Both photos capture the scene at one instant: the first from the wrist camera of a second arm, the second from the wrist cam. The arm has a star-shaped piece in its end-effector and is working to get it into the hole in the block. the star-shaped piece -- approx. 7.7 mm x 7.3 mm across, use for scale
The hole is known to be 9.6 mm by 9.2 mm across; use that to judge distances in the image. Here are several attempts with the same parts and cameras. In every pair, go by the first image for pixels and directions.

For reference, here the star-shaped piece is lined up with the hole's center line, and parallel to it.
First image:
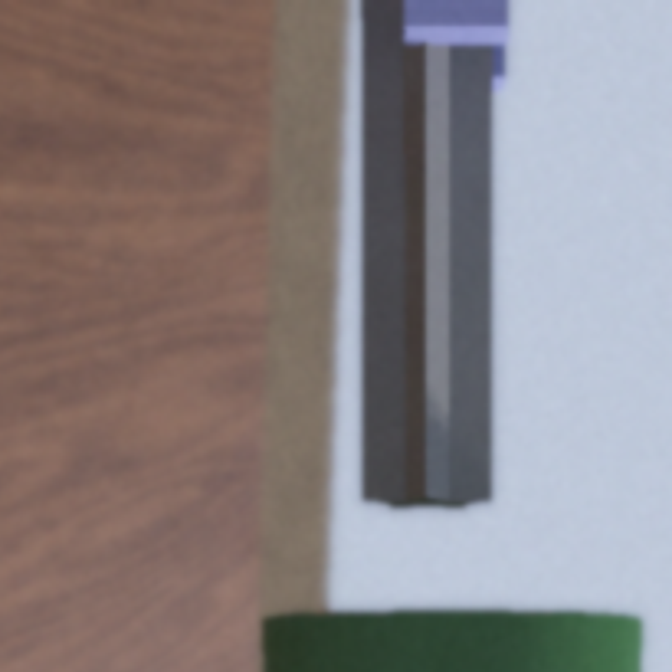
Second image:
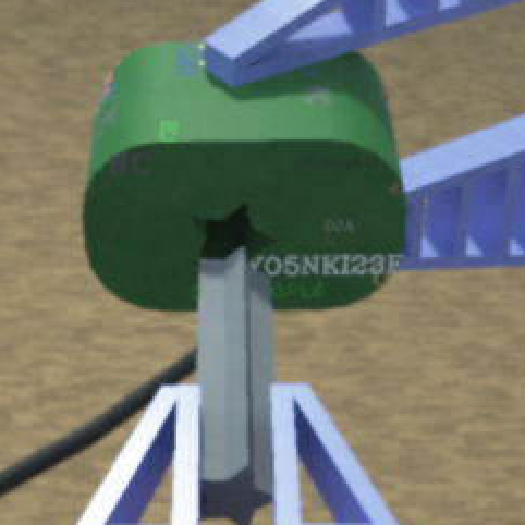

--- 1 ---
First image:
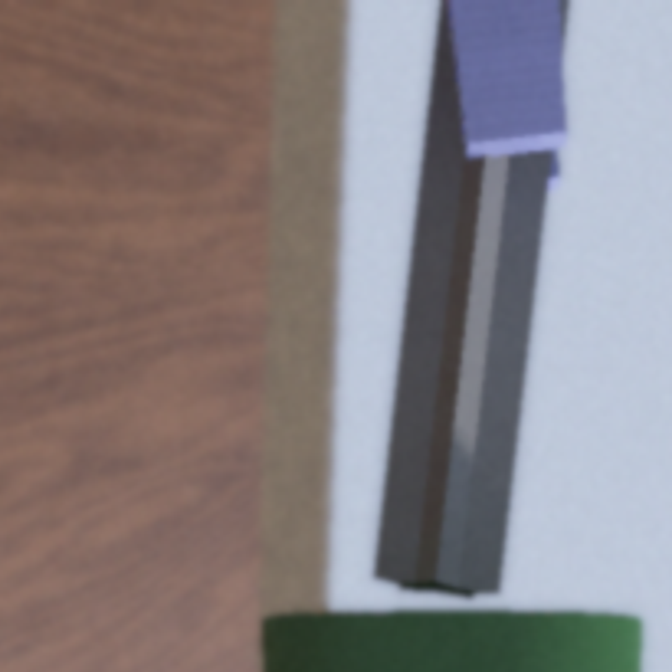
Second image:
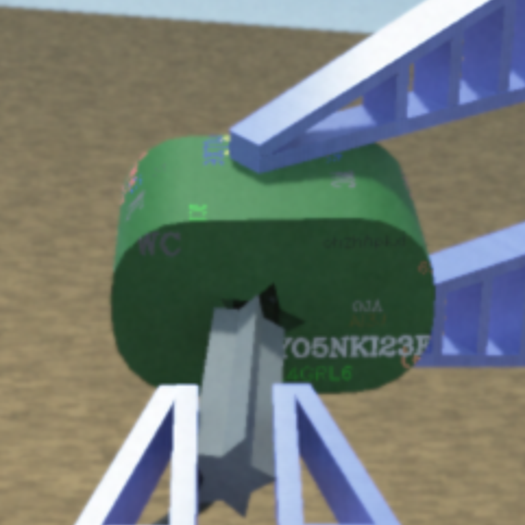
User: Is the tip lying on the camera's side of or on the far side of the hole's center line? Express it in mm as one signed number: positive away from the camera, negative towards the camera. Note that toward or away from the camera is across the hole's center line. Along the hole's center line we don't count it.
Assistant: 1.5
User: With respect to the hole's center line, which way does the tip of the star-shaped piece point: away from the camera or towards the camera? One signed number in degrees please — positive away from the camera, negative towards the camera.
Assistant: -3
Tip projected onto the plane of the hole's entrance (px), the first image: (436, 628)

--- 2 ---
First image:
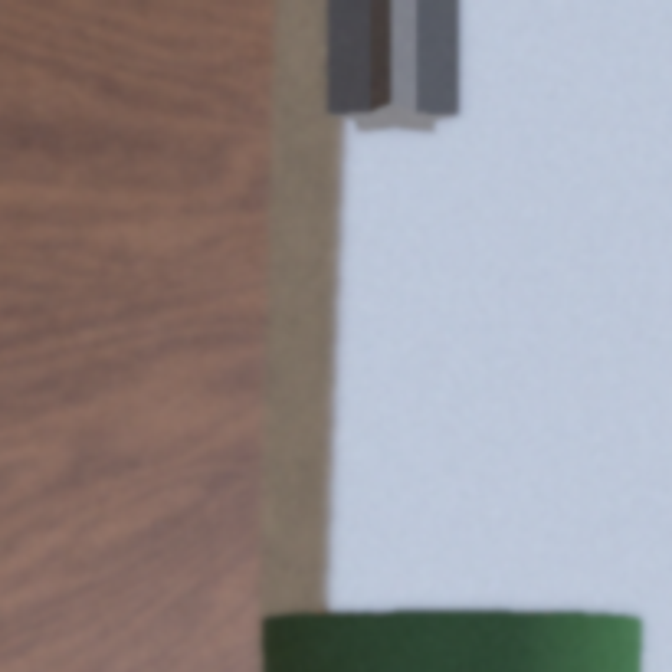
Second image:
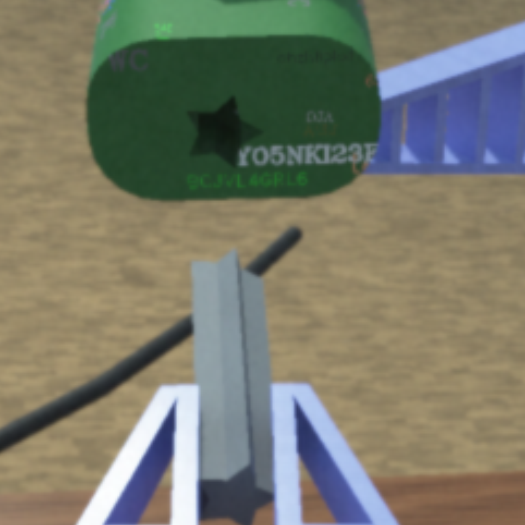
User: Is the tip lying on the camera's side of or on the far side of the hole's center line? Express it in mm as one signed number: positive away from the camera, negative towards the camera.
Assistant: -0.1
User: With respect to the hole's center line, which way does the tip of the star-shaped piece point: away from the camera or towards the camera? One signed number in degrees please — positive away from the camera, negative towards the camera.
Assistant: 2
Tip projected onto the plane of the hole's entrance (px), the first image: (395, 626)

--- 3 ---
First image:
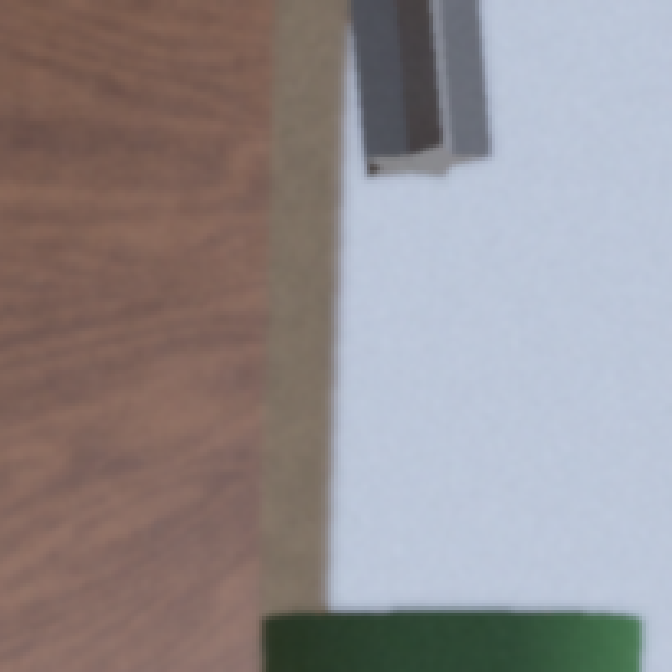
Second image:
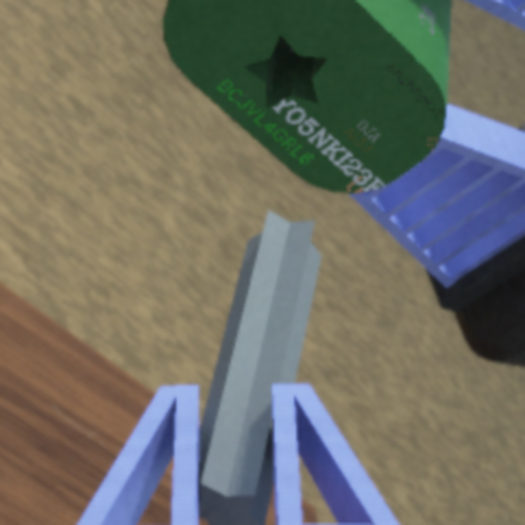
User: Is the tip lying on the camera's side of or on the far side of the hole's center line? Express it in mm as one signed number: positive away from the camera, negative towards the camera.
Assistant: -3.7
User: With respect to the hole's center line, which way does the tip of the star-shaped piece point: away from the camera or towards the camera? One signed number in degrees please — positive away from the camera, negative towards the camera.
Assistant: 0
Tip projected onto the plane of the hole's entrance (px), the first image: (422, 623)

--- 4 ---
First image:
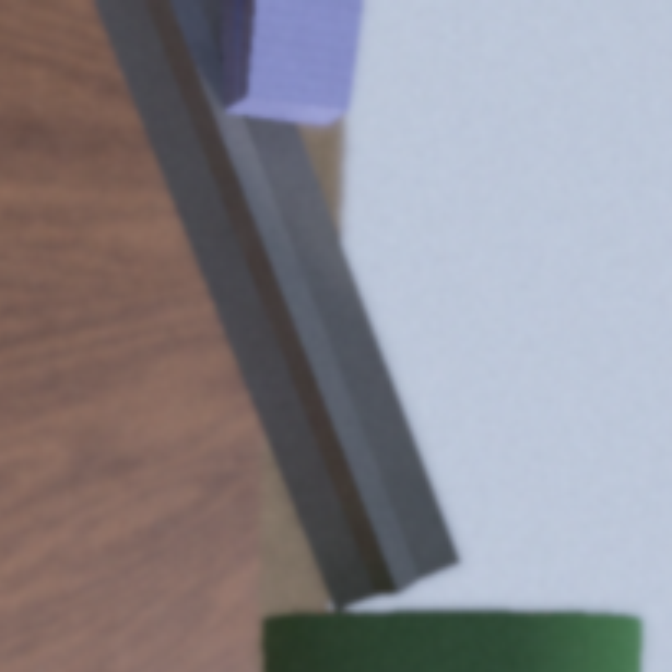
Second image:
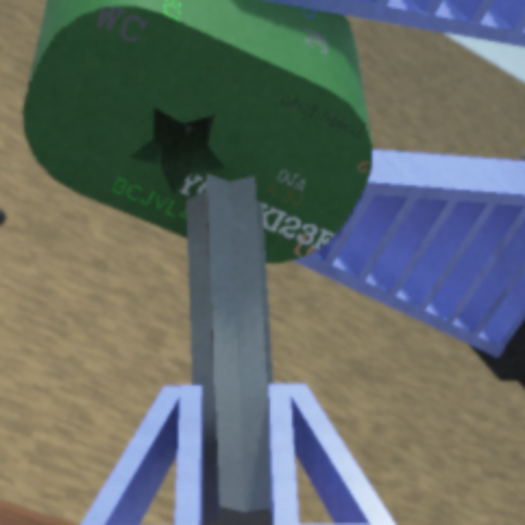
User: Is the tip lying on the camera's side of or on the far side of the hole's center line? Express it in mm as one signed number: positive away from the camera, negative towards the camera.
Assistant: -5.8
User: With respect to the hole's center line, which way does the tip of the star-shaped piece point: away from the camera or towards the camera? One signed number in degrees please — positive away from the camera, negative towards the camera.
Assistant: 13
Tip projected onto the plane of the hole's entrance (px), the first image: (397, 621)

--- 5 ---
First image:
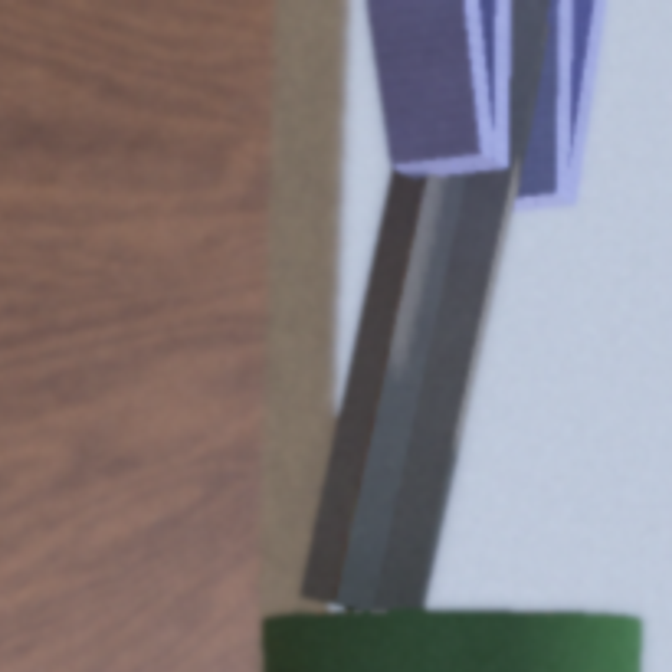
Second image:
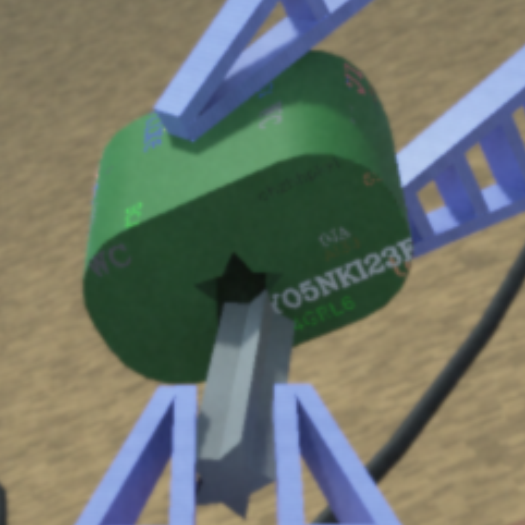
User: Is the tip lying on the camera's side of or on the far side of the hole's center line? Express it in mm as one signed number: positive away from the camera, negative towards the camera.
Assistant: 0.0
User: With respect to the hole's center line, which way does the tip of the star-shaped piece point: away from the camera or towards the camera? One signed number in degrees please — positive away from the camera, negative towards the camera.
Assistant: 1
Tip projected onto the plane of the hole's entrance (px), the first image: (364, 627)
